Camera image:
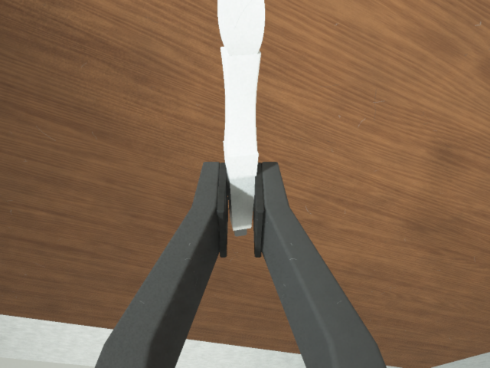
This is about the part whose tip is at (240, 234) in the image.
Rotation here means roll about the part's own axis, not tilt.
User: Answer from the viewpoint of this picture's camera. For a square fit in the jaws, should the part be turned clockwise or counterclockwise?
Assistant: clockwise
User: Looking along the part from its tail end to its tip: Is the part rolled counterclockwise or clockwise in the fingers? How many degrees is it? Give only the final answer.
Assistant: counterclockwise, 11°
